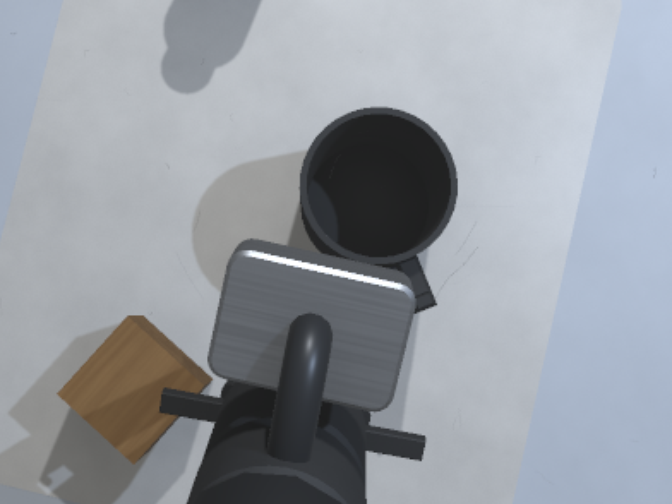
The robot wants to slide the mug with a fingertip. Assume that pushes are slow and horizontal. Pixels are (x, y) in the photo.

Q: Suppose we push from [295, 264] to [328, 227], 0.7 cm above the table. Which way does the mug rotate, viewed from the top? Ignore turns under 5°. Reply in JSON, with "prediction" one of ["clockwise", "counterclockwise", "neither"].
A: {"prediction": "clockwise"}
